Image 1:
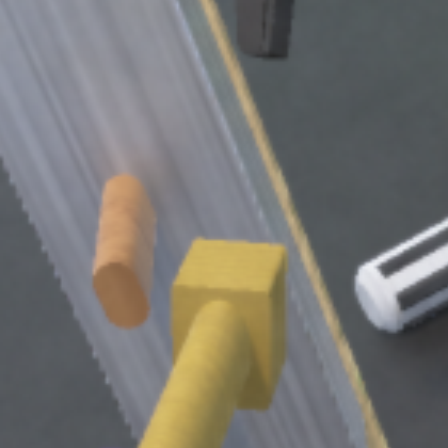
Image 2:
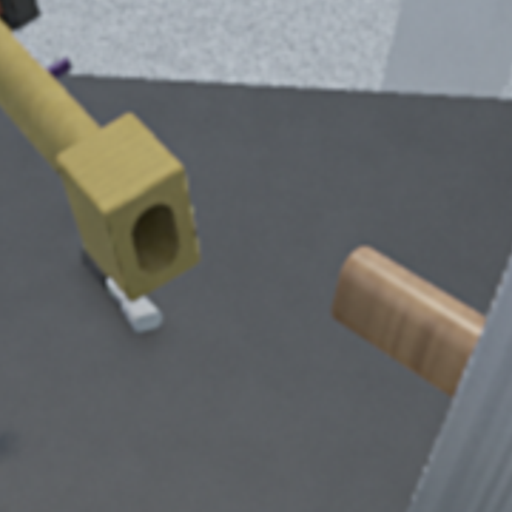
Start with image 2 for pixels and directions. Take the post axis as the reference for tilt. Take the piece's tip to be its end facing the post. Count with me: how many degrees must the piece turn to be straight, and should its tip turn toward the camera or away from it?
5 degrees, away from the camera.

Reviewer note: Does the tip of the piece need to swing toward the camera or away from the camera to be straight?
The tip needs to swing 5° away from the camera.

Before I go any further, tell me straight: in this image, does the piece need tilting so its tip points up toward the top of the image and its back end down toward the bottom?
Yes

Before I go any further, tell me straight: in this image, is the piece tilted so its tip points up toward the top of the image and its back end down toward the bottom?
No

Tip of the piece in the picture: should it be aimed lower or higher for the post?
higher

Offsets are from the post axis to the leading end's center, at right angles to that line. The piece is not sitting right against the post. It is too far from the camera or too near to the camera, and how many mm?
Too near to the camera, by 14.2 mm.

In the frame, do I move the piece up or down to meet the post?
up

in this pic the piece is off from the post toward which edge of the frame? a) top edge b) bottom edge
b

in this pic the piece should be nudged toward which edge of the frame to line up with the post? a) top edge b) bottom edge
a
